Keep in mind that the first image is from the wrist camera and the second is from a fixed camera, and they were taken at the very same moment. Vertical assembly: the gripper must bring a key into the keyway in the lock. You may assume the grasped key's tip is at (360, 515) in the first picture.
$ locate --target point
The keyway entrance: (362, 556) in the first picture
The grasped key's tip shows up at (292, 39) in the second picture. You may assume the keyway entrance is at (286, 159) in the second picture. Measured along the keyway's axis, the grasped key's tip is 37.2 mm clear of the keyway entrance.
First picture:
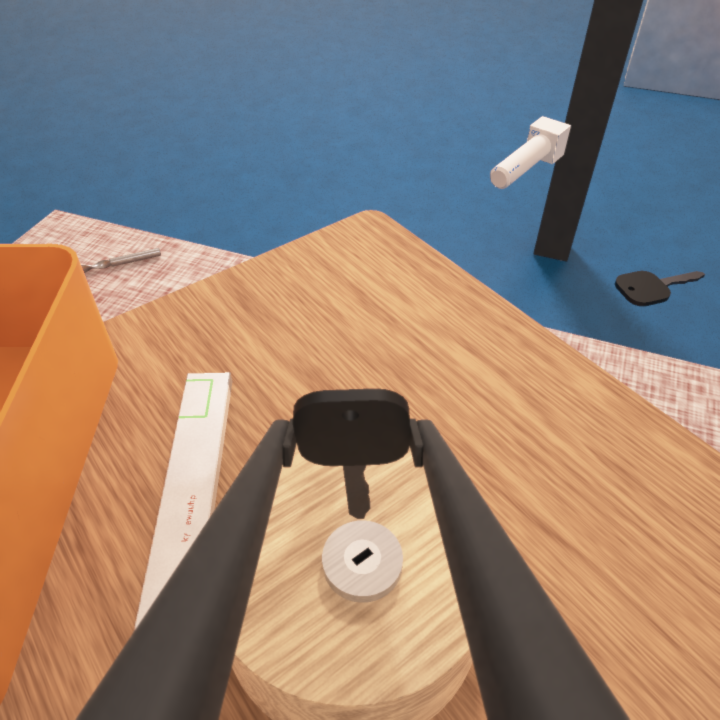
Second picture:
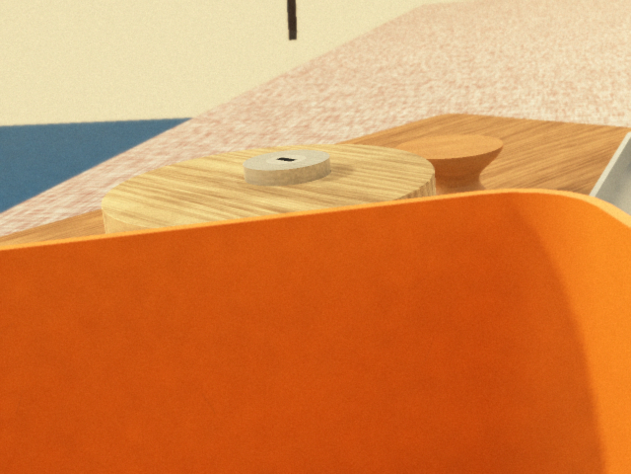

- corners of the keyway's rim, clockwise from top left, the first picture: (351, 559), (368, 547), (373, 553), (356, 566)
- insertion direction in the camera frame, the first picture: [0.01, 0.69, 0.72]
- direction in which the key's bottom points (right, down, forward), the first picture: [0.06, 0.65, 0.76]
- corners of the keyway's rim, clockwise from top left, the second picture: (274, 159), (282, 157), (297, 159), (290, 161)
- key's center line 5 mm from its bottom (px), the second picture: (292, 23)
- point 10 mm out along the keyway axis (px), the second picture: (283, 128)
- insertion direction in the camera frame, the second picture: [0.09, 0.95, 0.29]
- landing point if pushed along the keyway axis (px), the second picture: (304, 158)
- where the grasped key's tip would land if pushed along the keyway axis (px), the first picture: (360, 572)

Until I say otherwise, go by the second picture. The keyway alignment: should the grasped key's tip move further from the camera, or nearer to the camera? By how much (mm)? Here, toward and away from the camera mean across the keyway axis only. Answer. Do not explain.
further, 0.3 mm

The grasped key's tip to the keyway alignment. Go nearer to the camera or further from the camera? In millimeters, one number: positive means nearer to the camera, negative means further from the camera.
-0.3

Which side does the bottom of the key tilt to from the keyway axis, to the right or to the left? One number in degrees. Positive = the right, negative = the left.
-3

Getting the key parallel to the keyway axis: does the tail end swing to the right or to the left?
left

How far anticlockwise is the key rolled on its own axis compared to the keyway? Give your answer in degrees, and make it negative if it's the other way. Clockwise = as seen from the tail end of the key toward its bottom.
-37

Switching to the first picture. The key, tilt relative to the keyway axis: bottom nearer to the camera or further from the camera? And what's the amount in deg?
further, 3°

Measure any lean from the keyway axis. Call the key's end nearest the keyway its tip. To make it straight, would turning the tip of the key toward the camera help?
Yes
